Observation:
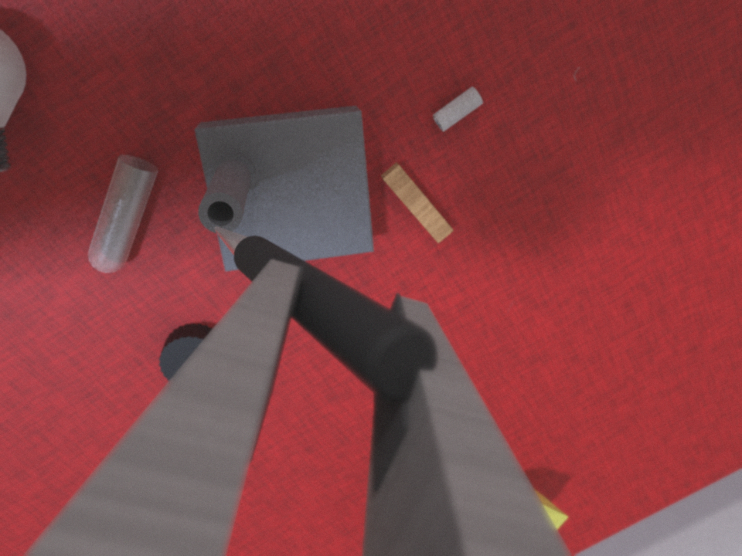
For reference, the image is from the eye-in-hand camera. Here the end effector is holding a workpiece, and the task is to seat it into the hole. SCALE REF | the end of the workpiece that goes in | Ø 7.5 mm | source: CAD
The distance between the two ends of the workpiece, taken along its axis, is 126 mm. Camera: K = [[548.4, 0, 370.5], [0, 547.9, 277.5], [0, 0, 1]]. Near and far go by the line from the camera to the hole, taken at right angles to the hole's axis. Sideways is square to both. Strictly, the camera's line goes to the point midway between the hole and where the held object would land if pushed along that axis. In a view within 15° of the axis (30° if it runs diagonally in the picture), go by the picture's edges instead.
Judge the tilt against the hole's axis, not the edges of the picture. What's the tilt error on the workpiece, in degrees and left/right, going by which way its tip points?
12° left
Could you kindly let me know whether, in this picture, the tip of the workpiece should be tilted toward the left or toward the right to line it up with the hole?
The tip should be tilted toward the right.
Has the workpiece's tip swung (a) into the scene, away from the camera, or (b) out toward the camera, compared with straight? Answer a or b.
a
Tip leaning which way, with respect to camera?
Away from the camera.
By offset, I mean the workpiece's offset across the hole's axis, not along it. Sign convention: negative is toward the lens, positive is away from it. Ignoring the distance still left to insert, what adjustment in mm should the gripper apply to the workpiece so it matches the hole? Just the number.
-4.1
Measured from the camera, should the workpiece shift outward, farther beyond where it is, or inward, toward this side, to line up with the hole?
Inward
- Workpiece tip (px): x=216, y=228
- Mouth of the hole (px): x=220, y=213
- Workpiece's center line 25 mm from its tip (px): x=232, y=240
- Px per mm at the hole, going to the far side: 2.9
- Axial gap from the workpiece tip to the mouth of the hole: 3.5 mm
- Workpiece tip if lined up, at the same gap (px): x=219, y=216
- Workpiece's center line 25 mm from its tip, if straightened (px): x=206, y=257
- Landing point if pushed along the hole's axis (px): x=217, y=225
